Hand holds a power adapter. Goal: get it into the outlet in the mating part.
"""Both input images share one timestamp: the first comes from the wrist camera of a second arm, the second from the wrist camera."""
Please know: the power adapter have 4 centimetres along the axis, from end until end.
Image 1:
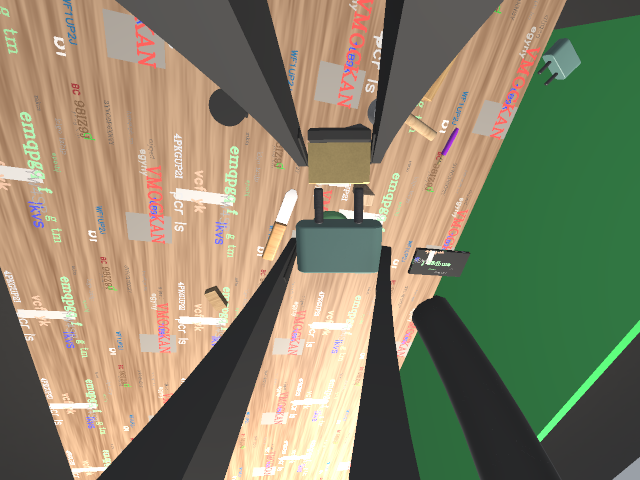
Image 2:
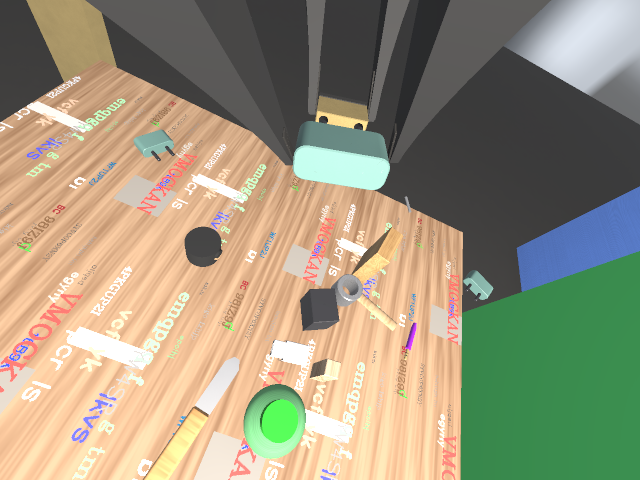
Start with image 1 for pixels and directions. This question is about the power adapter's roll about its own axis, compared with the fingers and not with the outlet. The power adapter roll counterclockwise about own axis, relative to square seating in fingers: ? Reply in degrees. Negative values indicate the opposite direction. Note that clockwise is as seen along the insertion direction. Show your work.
Across its tip, its midline runs from (313, 188) to (363, 187)
Square in the fingers, that would run from (315, 187) to (363, 188)
So it's rolled about 13° clockwise
Answer: -13
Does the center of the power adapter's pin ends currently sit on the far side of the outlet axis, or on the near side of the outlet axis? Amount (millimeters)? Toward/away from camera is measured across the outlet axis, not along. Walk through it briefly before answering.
Image 1: tip at (338, 188), outlet at (338, 182)
Image 2: tip at (340, 126), outlet at (341, 123)
Let g be the gap along the axis, d the offset away from image 1's camera, and s the offset to the right in image 1
s ≈ 0.0 mm
In image 1 it looks 2.6 mm out along the axis: 0.99 g - 0.15 d = 2.6
In image 2 it looks 1.3 mm out along the axis: 0.47 g + 0.87 d + 0.14 s = 1.3
Solving: g = 2.6 mm, d = 0.1 mm
Answer: far side, 0.1 mm
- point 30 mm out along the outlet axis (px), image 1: (338, 242)
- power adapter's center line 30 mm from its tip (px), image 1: (338, 248)
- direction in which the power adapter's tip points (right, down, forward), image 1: [-0.01, -0.96, -0.26]
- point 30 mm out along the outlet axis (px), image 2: (339, 156)
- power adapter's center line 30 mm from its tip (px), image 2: (340, 157)
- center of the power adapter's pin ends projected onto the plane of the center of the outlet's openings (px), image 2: (341, 123)
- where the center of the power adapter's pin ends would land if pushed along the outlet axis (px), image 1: (338, 182)
